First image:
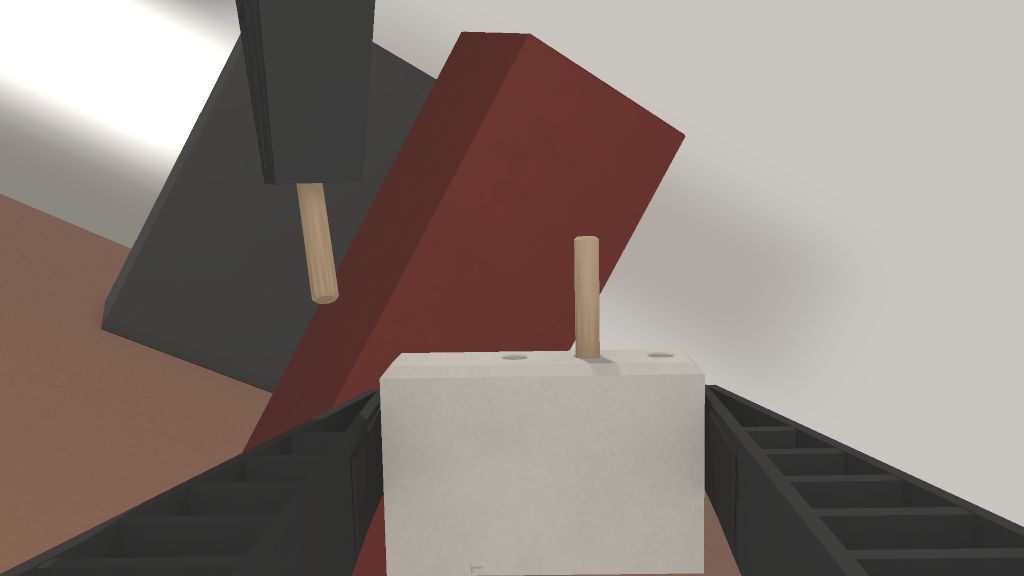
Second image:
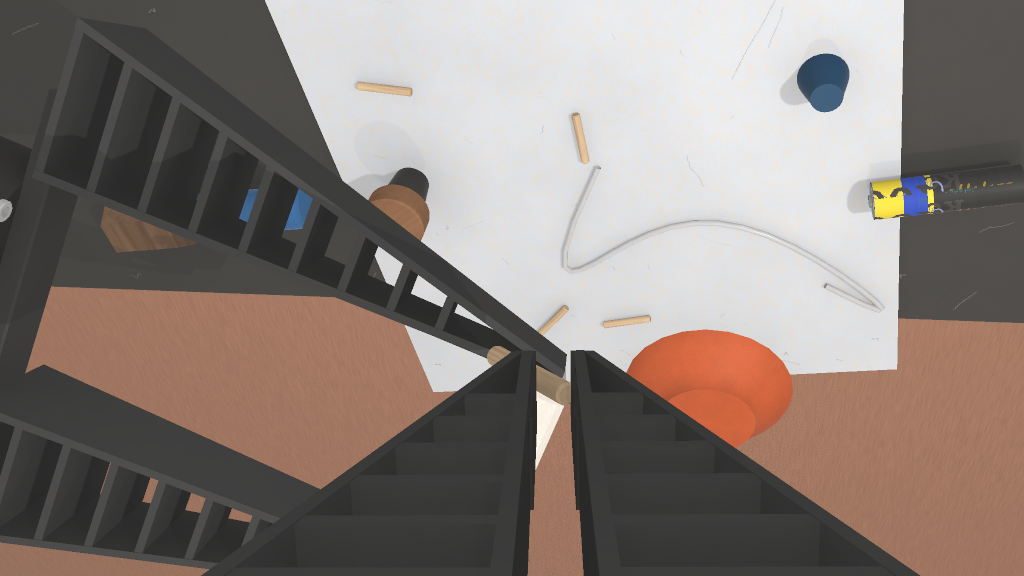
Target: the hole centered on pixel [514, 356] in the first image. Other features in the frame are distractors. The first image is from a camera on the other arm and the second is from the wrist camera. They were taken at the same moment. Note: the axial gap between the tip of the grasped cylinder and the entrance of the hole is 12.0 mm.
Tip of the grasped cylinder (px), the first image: [325, 299]
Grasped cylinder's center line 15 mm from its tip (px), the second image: [532, 375]
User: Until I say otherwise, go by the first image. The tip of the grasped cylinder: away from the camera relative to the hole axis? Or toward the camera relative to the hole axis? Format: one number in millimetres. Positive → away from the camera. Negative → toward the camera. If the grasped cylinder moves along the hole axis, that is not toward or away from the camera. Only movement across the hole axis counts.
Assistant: -8
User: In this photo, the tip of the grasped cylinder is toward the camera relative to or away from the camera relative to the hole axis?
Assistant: Toward
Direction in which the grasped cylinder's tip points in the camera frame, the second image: [-0.48, -0.18, 0.86]
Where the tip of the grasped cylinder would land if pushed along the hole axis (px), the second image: [498, 338]
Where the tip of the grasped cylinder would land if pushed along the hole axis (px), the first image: [329, 374]
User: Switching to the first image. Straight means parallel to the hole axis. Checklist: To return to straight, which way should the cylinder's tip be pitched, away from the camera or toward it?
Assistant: The tip should be pitched 30° away from the camera.
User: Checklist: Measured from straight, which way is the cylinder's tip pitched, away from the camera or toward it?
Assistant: The tip is pitched 30° toward the camera.
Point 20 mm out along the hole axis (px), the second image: [495, 520]
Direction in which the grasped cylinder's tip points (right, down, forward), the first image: [0.21, 0.91, -0.37]
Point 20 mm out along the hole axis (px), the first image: [512, 241]
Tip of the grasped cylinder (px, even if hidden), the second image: [495, 355]
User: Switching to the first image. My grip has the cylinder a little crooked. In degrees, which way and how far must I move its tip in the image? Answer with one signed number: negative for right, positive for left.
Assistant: 8°
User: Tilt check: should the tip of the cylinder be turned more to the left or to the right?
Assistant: left
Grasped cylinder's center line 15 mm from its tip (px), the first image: [314, 216]
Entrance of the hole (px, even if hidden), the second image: [500, 477]
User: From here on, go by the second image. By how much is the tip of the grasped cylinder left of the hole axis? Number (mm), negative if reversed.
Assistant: 5
